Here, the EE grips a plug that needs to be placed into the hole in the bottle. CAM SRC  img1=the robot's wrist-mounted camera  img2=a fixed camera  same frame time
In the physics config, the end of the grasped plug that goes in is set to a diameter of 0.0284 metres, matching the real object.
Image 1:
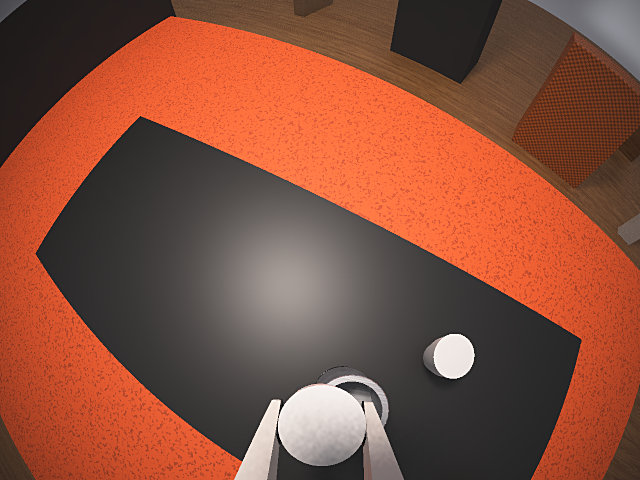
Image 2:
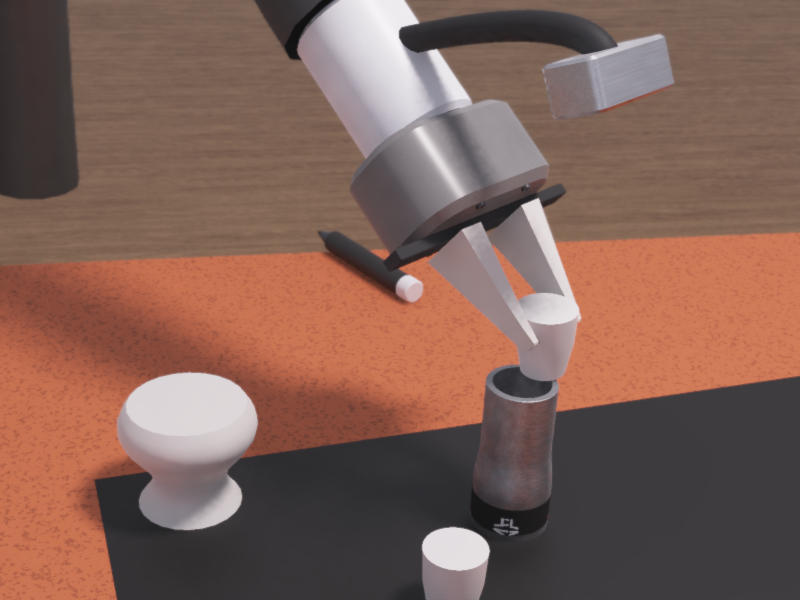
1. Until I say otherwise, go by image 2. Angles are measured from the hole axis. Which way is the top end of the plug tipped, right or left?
It's tipped left.

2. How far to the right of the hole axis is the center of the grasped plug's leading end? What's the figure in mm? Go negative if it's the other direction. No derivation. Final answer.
8.9

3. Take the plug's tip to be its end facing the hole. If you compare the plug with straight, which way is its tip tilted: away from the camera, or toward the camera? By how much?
Away from the camera, 2.6 degrees

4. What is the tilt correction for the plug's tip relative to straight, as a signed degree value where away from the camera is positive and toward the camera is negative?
-2.6°

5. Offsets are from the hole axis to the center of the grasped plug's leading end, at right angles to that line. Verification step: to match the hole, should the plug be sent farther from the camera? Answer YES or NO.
NO

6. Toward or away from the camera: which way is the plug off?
Away from the camera

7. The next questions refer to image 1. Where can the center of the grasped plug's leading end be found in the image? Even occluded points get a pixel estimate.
(318, 410)

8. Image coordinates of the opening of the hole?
(351, 411)

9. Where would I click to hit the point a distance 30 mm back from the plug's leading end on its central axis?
(321, 424)

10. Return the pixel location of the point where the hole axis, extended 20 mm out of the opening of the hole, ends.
(355, 419)

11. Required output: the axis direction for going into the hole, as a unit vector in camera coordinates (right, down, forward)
[0.00, 0.38, 0.93]

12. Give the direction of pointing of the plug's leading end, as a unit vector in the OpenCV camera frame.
[-0.06, 0.37, 0.93]

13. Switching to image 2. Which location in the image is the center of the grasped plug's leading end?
(542, 368)

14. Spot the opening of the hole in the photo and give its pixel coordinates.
(522, 382)

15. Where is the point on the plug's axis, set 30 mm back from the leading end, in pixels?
(546, 315)

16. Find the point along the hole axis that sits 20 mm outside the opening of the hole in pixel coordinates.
(526, 346)

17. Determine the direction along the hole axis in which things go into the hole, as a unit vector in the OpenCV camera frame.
[-0.04, 0.89, 0.45]

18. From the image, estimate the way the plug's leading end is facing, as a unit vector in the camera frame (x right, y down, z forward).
[-0.01, 0.87, 0.49]

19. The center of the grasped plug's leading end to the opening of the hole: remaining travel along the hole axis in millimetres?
2.1 mm

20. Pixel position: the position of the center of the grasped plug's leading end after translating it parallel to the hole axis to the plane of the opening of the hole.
(542, 372)

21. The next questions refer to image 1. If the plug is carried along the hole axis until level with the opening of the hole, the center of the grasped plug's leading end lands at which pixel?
(318, 409)

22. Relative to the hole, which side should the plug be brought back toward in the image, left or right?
Right

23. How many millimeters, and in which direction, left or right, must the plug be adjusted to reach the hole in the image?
14.7 mm, right
